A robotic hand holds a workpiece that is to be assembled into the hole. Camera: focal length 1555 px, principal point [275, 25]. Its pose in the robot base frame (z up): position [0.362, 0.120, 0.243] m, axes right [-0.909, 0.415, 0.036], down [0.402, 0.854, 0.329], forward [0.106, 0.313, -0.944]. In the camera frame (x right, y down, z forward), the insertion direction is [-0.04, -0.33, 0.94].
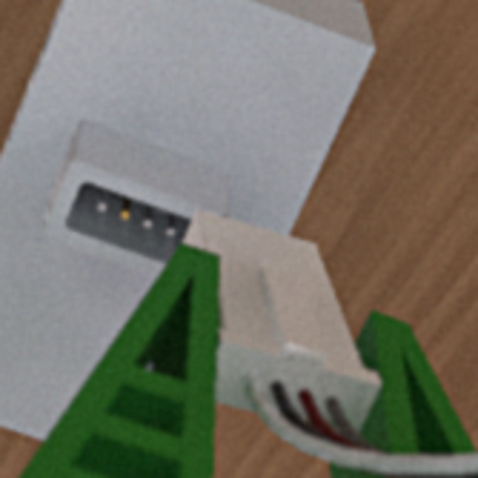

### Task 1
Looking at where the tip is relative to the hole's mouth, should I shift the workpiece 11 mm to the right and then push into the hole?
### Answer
No. That move goes the wrong way. Swing the workpiece's tail end 6.3° to the left, pivoting on its tip. Shift the workpiece 11 mm to the left. Then guide it straight in.

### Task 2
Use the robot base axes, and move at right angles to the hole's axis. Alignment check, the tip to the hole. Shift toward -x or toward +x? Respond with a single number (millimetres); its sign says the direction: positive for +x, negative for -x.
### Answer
+10

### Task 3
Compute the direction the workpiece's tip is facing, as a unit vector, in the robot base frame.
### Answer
[0.11, -0.03, -0.99]

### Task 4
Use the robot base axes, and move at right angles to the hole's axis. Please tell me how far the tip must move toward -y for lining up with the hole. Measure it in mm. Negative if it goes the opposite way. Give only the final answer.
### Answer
+6

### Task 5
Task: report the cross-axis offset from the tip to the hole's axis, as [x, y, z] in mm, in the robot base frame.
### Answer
[10.0, -5.5, 0.0]
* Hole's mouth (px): [135, 226]
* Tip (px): [248, 247]
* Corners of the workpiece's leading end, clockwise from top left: [196, 207], [317, 243], [298, 286], [178, 251]
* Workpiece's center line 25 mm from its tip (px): [286, 377]
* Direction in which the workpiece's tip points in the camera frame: [-0.15, -0.31, 0.94]
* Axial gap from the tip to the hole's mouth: 3 mm
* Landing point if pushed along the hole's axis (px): [247, 232]
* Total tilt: 6.4°
